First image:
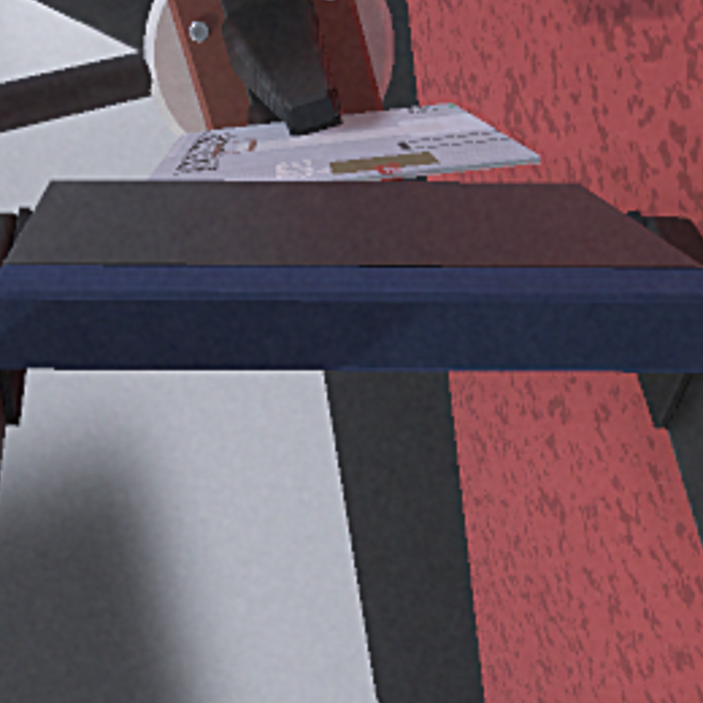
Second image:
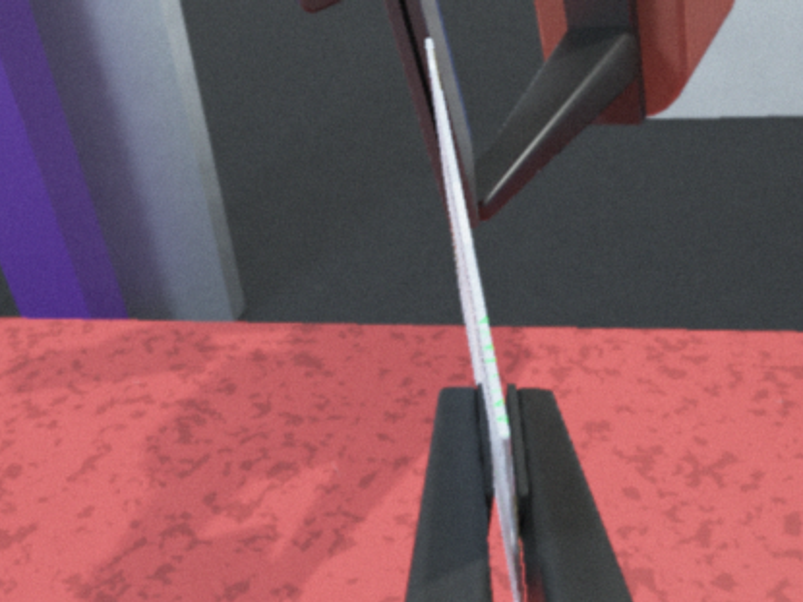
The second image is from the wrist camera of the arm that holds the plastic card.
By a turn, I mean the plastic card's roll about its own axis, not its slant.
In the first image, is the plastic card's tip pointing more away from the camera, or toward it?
toward
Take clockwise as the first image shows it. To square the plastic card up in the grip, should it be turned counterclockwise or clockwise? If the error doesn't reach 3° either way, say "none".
counterclockwise
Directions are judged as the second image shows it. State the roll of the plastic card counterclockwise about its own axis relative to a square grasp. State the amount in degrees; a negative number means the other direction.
10.0
